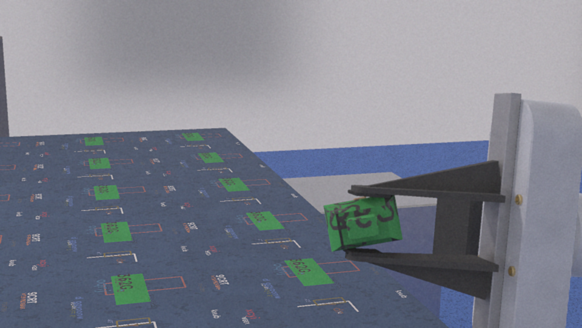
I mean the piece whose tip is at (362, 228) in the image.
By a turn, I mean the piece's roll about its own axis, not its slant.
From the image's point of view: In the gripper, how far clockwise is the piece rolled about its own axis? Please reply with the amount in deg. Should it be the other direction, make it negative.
-15
